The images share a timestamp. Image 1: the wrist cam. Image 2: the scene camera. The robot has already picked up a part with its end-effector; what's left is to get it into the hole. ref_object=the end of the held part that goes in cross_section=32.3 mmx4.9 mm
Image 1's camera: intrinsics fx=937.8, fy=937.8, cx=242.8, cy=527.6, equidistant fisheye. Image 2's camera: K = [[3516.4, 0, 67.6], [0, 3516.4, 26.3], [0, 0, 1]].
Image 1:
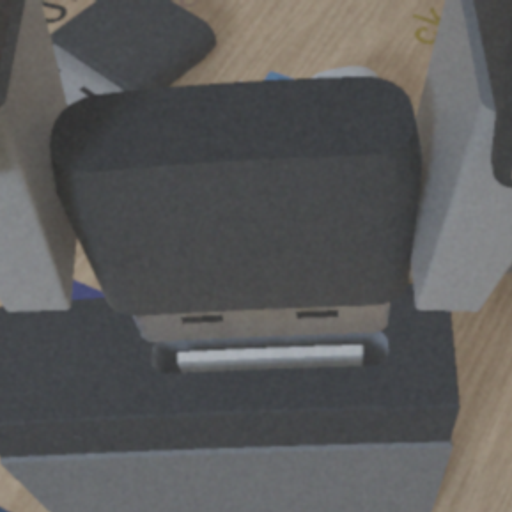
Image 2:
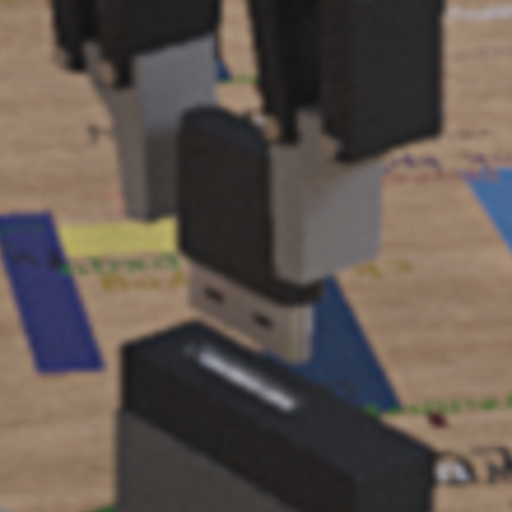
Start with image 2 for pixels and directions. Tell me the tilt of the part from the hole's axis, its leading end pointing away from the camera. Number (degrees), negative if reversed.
0

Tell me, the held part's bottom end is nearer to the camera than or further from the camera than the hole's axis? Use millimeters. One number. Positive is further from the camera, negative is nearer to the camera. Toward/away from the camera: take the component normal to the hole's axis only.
0.1

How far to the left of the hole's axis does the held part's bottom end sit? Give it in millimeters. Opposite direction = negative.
-0.2

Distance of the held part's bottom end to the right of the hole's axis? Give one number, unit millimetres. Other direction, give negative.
0.2
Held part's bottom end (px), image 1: (263, 320)
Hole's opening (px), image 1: (269, 350)
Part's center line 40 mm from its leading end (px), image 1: (229, 120)
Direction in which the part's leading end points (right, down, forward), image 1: [0.10, 0.27, 0.96]
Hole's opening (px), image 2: (245, 376)
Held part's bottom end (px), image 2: (248, 331)
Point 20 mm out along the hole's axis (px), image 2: (247, 279)
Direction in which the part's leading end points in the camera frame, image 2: [0.01, 0.93, 0.36]
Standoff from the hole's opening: 9.3 mm
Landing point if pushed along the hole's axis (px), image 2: (247, 376)
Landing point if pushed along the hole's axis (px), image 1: (268, 352)
